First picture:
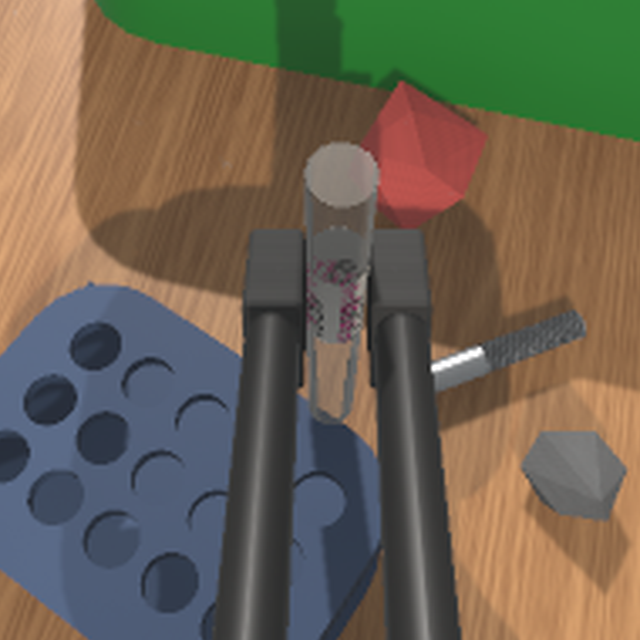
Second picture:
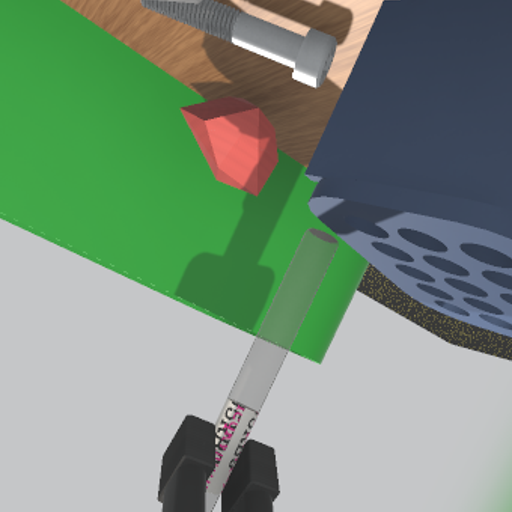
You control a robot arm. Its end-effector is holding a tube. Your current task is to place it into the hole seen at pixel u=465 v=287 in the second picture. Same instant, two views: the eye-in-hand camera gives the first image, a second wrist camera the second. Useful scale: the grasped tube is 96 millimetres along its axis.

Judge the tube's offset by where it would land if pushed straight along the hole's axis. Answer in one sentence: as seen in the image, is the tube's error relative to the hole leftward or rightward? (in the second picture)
Its error is leftward.
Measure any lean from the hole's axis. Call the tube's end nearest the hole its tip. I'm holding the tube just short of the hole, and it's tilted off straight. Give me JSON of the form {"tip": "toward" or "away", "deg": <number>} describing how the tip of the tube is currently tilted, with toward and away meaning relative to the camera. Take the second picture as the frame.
{"tip": "away", "deg": 2.0}
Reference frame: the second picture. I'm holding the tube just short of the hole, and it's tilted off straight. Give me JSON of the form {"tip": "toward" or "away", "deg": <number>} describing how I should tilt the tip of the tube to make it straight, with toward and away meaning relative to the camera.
{"tip": "toward", "deg": 2.0}
